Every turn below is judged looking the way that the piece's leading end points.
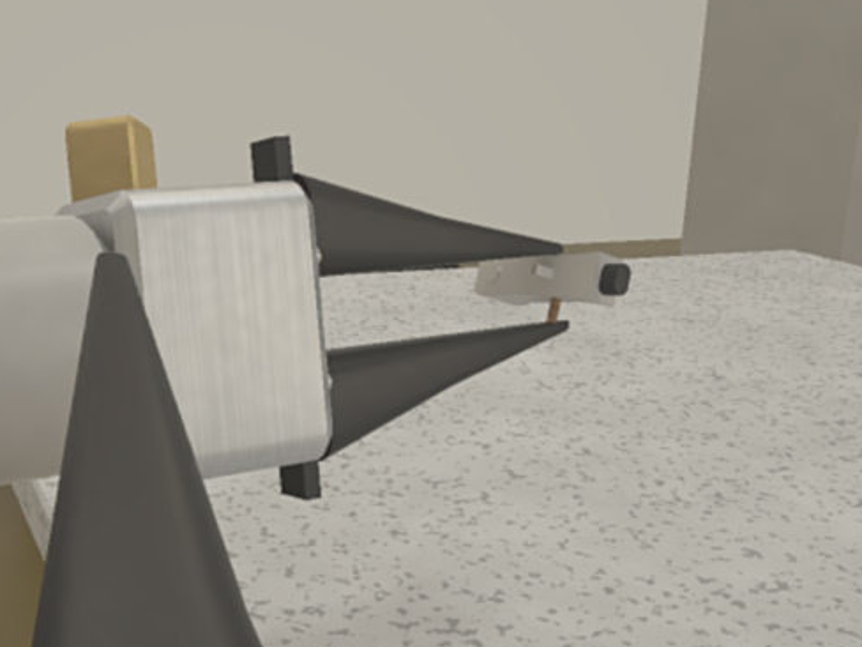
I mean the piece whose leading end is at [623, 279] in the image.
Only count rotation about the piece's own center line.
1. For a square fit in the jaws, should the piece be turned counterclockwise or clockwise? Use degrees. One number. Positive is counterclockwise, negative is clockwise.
-19
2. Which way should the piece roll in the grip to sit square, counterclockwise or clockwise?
Clockwise
